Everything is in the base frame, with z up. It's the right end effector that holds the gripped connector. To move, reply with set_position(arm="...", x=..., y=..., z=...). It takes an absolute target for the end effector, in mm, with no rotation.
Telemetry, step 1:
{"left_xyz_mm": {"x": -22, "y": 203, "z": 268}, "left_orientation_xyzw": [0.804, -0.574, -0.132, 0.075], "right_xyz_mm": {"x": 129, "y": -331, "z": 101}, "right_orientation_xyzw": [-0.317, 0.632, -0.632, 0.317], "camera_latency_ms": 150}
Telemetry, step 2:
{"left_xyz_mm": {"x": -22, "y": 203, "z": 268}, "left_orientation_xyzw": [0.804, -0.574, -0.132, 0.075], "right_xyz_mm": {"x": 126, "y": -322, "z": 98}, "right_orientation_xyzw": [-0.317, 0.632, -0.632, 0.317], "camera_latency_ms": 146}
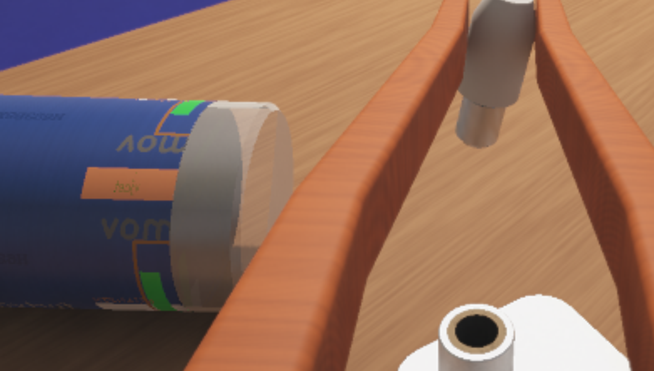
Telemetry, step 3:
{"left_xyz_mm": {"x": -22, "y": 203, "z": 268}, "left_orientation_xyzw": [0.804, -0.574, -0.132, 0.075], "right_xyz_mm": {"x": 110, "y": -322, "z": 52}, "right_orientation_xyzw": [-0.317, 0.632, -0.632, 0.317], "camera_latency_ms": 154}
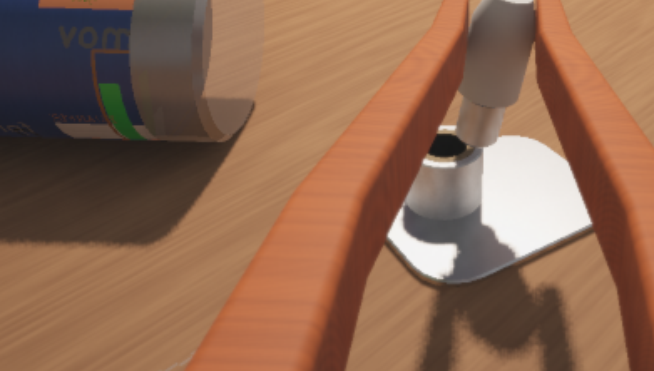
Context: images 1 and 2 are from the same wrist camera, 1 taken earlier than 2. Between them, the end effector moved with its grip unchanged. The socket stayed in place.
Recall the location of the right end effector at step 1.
{"x": 129, "y": -331, "z": 101}
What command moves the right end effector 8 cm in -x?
set_position(arm="right", x=30, y=-322, z=52)
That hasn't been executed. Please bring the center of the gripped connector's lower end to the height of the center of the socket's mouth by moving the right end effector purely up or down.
set_position(arm="right", x=110, y=-322, z=48)
